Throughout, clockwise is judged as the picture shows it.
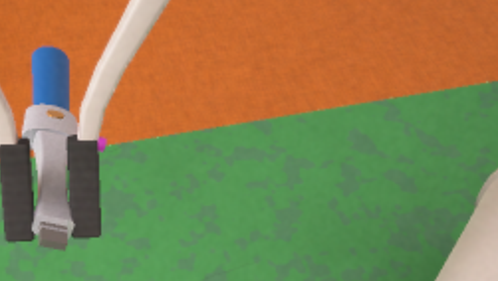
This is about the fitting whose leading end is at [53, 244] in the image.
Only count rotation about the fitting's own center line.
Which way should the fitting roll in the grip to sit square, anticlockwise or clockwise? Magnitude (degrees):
Anticlockwise, 18°
